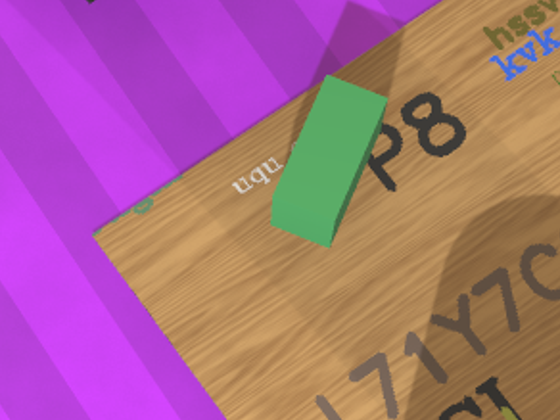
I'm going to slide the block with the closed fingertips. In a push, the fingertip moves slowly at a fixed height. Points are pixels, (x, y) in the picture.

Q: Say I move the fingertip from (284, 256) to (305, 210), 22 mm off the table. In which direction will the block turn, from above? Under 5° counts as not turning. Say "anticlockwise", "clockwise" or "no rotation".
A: no rotation

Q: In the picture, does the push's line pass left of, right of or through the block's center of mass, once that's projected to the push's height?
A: Through it

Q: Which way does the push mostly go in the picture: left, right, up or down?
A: up
